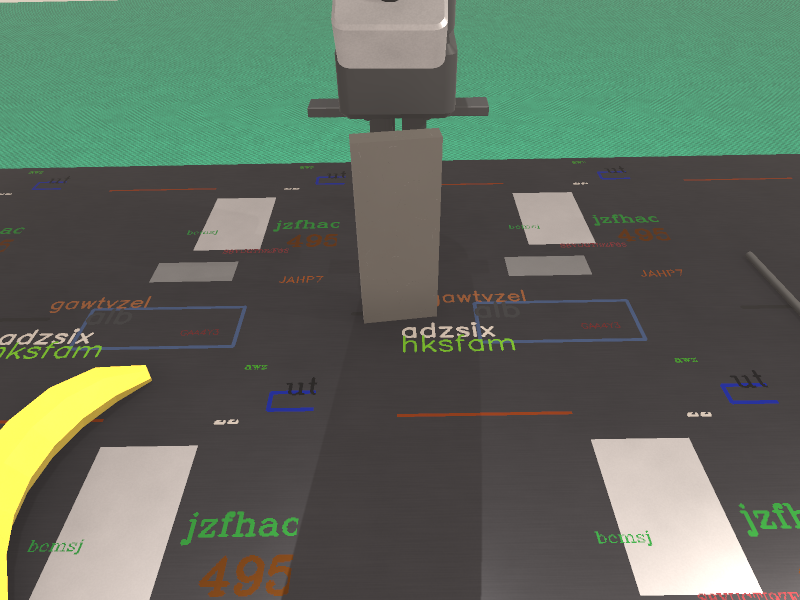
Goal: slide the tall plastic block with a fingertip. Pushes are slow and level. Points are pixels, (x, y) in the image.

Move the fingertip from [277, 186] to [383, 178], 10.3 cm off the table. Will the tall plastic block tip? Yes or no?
Yes
